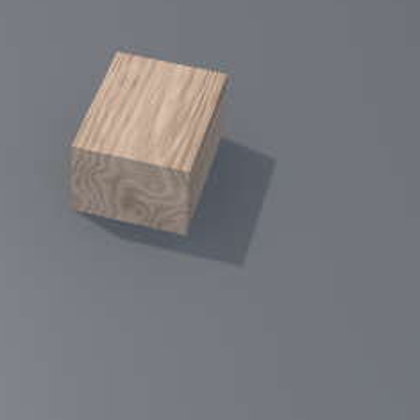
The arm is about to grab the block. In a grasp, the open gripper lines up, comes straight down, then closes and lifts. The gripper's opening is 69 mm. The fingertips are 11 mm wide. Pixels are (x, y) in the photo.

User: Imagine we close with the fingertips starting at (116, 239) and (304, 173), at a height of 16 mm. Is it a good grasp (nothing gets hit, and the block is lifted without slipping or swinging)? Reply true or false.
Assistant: false
